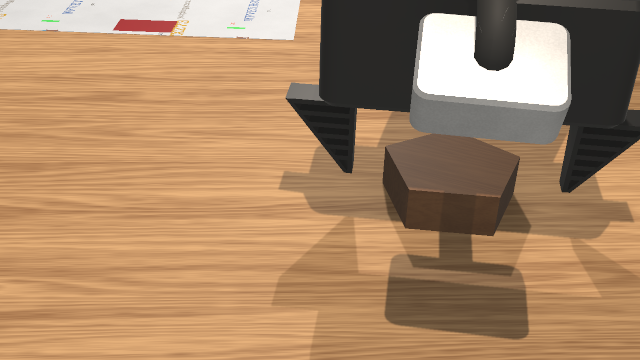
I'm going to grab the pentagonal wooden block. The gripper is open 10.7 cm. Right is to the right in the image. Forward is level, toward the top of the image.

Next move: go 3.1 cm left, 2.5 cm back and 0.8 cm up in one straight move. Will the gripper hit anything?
No.
